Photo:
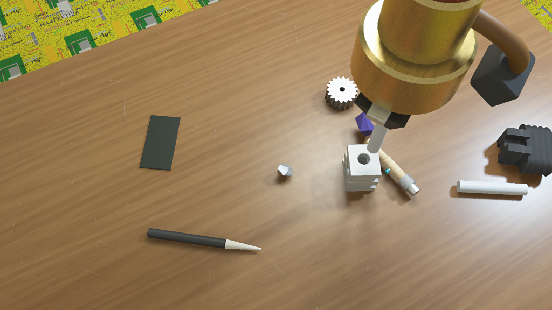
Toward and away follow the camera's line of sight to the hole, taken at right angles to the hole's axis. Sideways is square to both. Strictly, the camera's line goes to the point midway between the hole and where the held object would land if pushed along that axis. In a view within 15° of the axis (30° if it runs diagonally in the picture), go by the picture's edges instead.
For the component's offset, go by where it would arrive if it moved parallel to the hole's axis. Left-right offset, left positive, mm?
-4.7 mm
